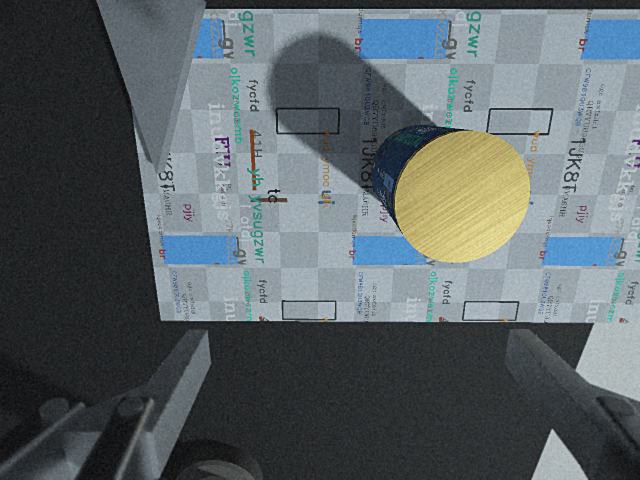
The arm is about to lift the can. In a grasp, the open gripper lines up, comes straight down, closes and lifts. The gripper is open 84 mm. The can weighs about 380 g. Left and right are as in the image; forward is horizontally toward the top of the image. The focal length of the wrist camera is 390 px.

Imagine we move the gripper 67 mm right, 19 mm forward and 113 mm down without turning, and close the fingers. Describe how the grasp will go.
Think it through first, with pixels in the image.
Open fingertips: (386, 197) and (541, 197)
Their height above the table: 113 mm
Way in: clear.
Between the pads: nothing. They close 3 mm short of it.
Answer: The fingers miss it, and close on air.
